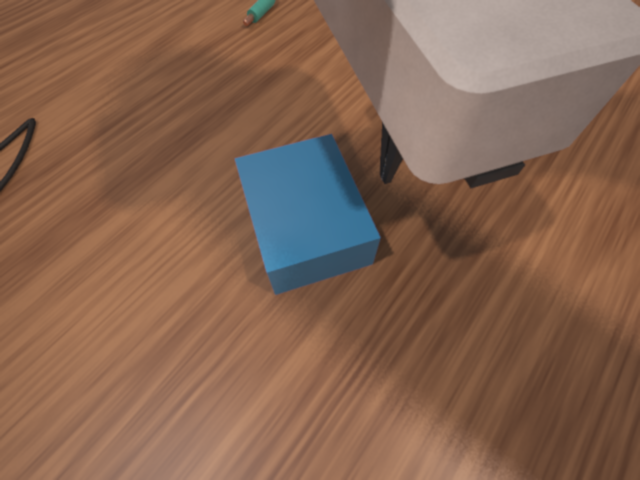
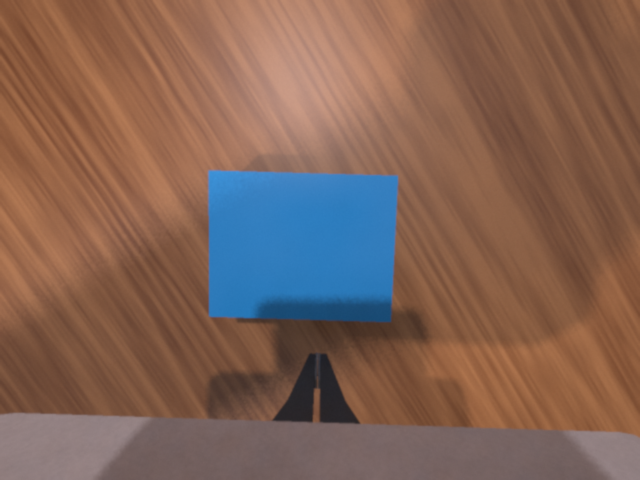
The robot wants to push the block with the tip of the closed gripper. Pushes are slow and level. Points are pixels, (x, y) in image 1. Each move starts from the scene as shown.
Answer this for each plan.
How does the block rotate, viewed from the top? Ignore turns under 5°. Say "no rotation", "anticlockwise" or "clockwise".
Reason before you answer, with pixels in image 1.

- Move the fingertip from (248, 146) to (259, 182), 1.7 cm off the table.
Center of mass: (304, 212)
Looking along the push, its line passes 1.9 cm right of the center of mass.
Pushing on the right turns it counterclockwise.
Answer: anticlockwise

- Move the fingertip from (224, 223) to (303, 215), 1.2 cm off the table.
Center of mass: (304, 212)
The line of the push goes through the center of mass.
That leaves almost no lever to turn it.
Answer: no rotation

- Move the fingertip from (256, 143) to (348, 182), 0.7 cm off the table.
Center of mass: (304, 212)
Looking along the push, its line passes 3.6 cm left of the center of mass.
Pushing on the left turns it clockwise.
Answer: clockwise
